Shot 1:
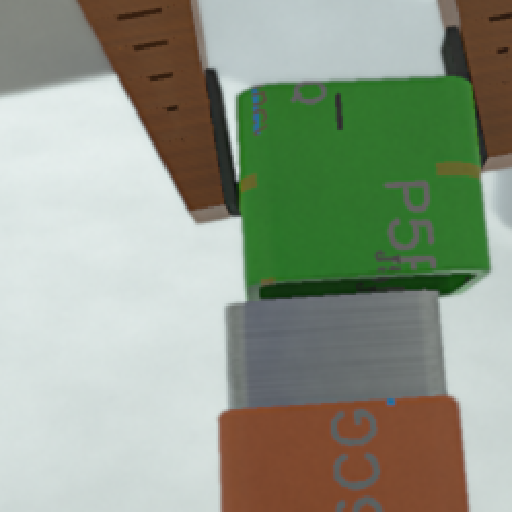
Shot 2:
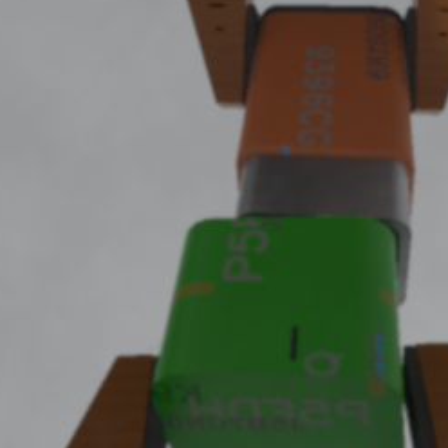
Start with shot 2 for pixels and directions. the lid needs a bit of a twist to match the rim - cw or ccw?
cw
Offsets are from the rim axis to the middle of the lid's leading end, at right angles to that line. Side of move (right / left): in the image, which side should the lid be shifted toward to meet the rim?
Right
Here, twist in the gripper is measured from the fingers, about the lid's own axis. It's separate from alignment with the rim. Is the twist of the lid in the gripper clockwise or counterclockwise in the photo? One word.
counterclockwise
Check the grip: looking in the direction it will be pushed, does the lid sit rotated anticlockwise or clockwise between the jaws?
It sits rotated anticlockwise between the jaws.
